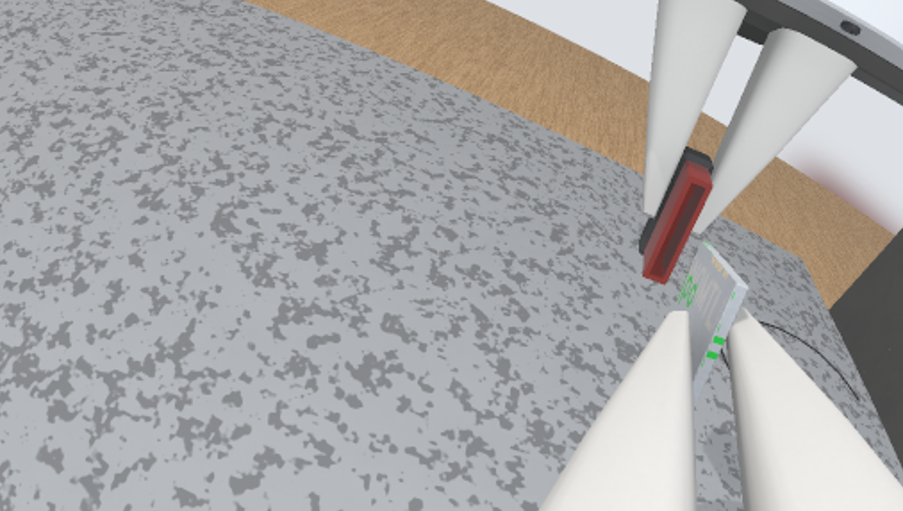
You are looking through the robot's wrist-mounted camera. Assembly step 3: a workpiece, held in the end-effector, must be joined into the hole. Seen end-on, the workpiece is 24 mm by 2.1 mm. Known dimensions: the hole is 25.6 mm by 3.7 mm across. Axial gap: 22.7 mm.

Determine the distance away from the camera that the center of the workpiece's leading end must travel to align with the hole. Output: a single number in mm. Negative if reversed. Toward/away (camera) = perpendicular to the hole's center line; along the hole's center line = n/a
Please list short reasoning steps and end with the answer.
Leading end at (683, 296), hole at (676, 232)
Gap along the axis ≈ 22.7 mm
Pushed straight in, it lands at (679, 250)
Its miss has a component of 18.1 px away from the camera
Scale that way ≈ 3.83 px/mm
Offset = 18.1 / 3.83 = 4.7 mm
Final answer: -4.7
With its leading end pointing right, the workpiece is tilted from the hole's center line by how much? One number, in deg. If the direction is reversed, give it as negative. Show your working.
Leading end at (683, 296)
30 mm back along its center line: (708, 352)
If it were straight, that would be at (690, 388)
The difference has a component of 20.1 px right
At about 6.4 px/mm, that's 20.1 / 6.4 = 3.1 mm
Its back end leans asin(3.1 / 30) = 6° that way, so its leading end points left
Final answer: -6
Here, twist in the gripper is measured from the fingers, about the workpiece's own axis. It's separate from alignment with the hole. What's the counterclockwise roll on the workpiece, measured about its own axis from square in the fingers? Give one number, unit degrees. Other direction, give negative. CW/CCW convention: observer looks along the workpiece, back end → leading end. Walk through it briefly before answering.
Across its leading end, its midline runs from (661, 347) to (706, 242)
Square in the fingers, that would run from (687, 350) to (679, 238)
So it's rolled about 27° clockwise
Final answer: -27
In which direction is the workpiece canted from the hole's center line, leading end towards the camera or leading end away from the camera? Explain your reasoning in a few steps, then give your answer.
If it were straight, the workpiece would be seen about 29° from end-on
It's seen about 18° from end-on
Its back end leans 29 - 18 = 11° towards the camera, so its leading end points away from the camera
Final answer: Away
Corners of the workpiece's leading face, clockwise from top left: (701, 240), (710, 244), (666, 349), (657, 346)
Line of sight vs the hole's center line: 23°
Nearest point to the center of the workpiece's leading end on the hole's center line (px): (679, 276)
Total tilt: 13°
